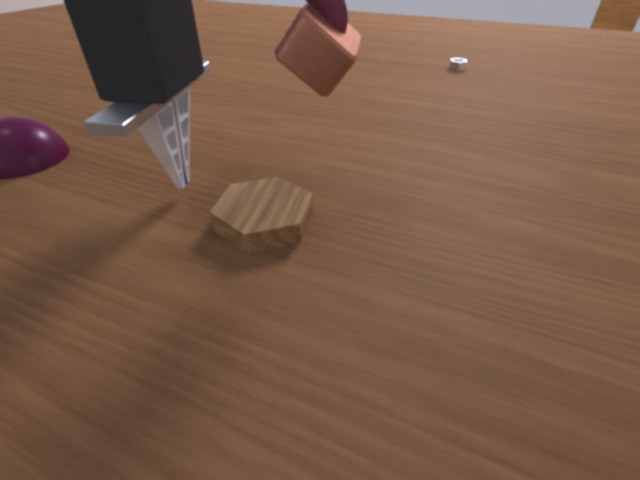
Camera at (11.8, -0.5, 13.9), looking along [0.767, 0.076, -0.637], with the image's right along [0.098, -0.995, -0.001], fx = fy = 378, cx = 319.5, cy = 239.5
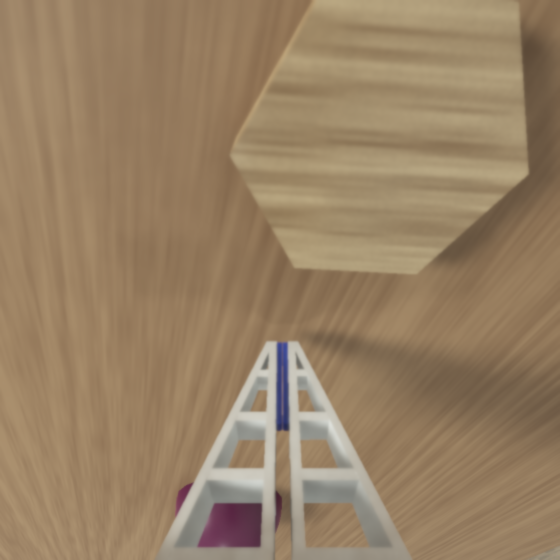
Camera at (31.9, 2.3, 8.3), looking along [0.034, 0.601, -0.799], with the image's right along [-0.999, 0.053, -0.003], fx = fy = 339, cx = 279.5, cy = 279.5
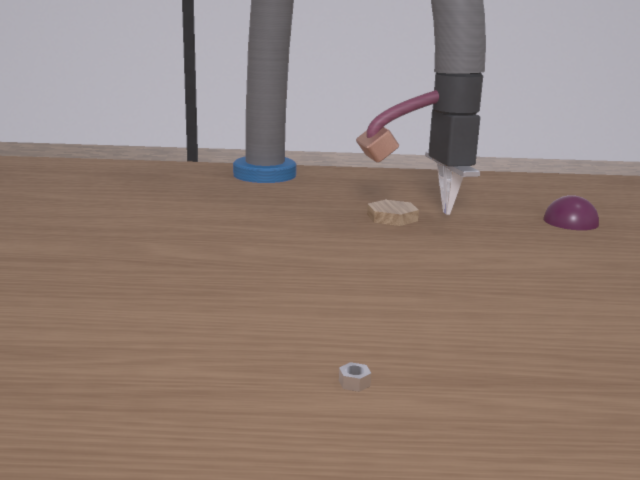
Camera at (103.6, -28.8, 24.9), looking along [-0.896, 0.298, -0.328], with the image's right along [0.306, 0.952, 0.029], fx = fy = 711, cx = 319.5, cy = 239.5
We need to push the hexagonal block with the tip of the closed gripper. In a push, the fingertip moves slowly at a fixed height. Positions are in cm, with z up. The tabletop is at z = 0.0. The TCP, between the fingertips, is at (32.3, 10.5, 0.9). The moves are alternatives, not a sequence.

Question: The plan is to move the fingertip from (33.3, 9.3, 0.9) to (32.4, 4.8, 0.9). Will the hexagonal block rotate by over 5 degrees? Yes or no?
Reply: Yes

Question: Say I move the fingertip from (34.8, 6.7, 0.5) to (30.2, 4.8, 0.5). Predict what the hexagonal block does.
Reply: It slides along with almost no turn.

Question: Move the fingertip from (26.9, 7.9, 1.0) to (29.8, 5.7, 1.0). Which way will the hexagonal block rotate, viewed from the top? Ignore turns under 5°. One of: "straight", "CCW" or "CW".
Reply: CW

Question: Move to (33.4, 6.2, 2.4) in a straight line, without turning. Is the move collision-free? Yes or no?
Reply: Yes

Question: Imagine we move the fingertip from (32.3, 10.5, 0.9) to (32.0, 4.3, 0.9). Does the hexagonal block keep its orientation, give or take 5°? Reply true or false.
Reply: false

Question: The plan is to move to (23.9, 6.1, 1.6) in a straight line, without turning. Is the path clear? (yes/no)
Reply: yes

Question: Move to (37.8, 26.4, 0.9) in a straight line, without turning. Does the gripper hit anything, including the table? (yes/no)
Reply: yes

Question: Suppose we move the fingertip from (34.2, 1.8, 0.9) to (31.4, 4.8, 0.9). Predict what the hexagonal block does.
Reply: It slides, and turns counterclockwise by about 20° (seen from above).

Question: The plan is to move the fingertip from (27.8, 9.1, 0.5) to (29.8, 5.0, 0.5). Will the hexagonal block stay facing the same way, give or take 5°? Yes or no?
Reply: Yes

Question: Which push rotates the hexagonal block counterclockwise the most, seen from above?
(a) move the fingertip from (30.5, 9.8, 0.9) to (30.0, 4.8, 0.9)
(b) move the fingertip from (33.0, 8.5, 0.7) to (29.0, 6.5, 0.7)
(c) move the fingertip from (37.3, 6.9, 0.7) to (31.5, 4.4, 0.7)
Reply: (b)
